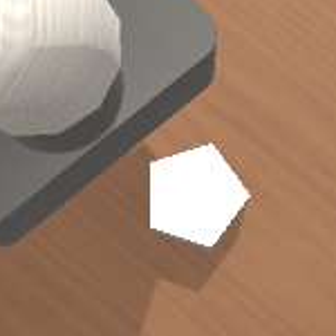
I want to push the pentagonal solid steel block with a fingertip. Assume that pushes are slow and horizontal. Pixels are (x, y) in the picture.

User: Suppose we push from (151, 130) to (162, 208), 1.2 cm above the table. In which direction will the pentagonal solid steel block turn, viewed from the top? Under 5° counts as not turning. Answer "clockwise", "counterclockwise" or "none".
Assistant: counterclockwise

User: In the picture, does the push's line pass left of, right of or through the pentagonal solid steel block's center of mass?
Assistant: Left of it
